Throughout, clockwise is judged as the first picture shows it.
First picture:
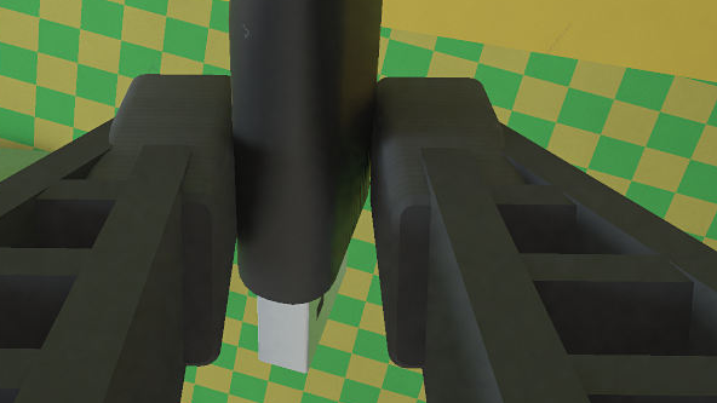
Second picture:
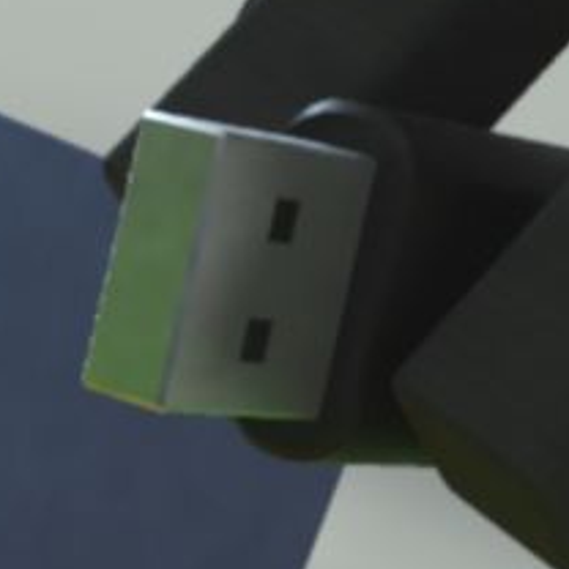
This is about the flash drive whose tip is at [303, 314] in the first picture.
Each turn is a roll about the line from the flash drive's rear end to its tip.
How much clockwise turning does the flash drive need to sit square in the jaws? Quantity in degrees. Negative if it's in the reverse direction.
-17
